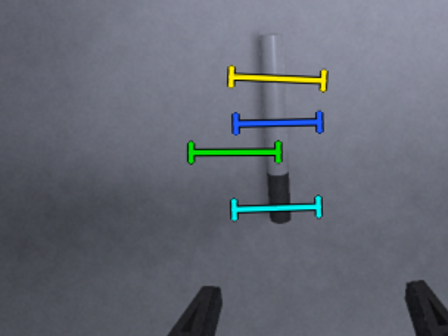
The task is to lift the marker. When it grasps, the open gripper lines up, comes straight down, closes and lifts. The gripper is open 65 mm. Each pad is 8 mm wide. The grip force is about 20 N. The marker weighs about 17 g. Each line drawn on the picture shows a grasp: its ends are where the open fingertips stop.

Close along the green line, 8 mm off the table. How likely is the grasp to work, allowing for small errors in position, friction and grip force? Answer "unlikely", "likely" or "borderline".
unlikely
